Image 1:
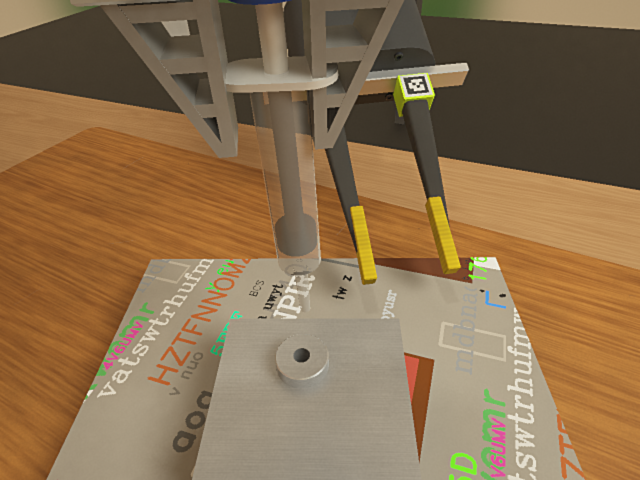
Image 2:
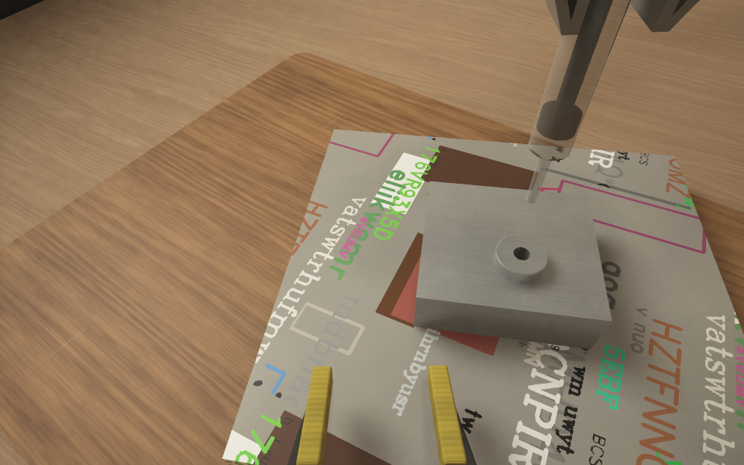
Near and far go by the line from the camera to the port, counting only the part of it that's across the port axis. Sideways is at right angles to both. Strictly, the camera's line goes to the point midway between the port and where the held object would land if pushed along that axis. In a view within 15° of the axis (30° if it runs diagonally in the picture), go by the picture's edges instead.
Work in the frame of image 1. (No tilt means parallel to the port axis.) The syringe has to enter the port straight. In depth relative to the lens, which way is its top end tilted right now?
Toward the lens
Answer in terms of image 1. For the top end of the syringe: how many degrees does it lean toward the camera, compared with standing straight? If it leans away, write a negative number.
+2°
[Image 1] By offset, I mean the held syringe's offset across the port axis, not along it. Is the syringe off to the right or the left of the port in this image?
The right
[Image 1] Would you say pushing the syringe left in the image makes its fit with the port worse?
No
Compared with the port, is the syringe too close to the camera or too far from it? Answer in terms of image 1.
Too close
